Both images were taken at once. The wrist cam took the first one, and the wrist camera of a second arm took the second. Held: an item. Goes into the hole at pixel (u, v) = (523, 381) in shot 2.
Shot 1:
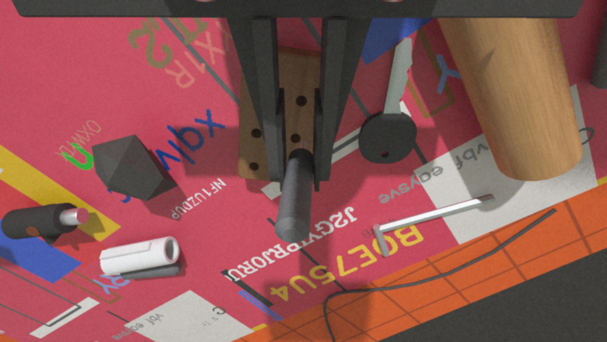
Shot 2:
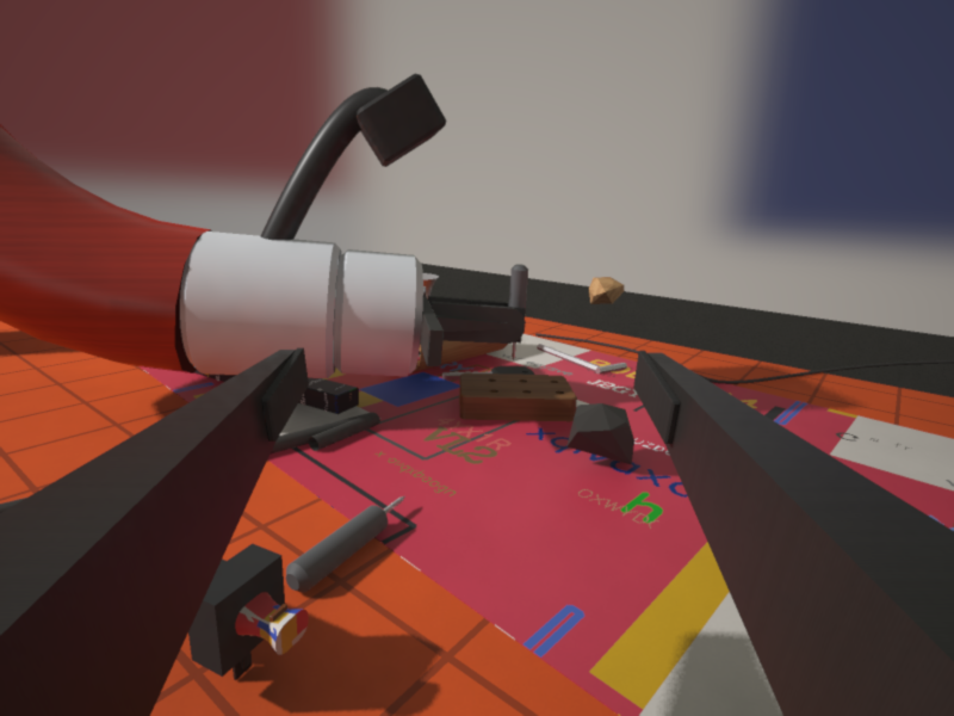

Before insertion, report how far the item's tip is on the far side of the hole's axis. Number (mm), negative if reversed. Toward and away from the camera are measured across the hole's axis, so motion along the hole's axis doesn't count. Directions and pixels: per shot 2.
+1.9
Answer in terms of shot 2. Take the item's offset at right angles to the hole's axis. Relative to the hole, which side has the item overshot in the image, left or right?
Left
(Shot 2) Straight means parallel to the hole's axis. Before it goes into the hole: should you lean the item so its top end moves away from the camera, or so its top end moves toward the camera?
away
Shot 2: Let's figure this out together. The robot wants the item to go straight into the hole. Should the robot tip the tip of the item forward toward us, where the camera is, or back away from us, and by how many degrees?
Forward toward us, 4 degrees.
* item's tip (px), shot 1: (303, 138)
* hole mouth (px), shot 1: (295, 138)
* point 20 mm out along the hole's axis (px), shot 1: (295, 162)
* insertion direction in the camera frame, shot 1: [-0.01, -0.55, 0.84]
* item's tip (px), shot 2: (513, 360)
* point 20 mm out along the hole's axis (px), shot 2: (525, 345)
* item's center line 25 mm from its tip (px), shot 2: (516, 316)
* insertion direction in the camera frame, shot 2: [-0.04, 0.96, 0.26]
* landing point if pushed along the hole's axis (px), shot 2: (511, 379)
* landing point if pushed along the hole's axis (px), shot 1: (303, 127)
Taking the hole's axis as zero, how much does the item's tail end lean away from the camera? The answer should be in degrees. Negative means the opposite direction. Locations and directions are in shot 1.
0
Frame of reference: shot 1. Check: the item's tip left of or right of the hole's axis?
right
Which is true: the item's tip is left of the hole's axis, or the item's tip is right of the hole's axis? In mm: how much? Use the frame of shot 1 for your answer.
3.4 mm right
